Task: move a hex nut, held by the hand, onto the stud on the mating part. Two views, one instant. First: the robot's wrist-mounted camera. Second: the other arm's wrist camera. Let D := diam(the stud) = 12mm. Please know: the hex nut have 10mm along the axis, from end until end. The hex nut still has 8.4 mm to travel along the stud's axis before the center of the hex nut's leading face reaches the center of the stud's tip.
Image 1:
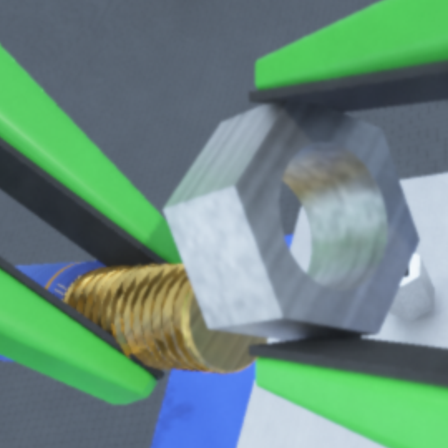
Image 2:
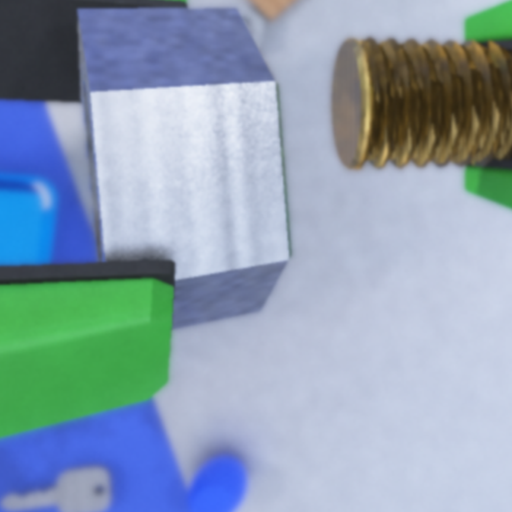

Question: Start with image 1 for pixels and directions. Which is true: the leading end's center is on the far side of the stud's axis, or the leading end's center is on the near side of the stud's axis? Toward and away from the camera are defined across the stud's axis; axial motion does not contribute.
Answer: Near side
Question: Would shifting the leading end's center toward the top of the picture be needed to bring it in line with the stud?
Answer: No
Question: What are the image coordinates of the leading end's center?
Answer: [260, 235]
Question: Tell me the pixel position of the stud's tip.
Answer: [232, 317]
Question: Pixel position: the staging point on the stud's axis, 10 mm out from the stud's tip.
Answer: [298, 318]
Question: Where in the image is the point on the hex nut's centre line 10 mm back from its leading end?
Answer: [334, 216]
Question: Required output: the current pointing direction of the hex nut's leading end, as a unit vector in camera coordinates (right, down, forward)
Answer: [-0.69, 0.16, 0.70]
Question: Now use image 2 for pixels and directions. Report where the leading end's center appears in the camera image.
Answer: [253, 160]
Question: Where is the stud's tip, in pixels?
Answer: [344, 103]
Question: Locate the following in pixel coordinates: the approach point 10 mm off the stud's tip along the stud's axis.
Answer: [220, 103]
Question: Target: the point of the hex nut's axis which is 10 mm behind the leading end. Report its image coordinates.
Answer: [95, 177]
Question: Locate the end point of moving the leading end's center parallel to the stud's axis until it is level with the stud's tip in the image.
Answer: [368, 156]
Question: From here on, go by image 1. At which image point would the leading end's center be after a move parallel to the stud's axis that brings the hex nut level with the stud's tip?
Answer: [206, 239]
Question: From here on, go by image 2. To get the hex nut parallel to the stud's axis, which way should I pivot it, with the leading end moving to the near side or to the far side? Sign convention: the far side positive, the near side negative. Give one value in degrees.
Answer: -4
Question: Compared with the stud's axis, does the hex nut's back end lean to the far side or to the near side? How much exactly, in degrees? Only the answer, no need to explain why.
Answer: Near side, 4°
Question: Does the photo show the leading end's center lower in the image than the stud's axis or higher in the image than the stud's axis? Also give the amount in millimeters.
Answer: Lower, 4.4 mm
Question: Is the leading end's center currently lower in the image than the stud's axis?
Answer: Yes
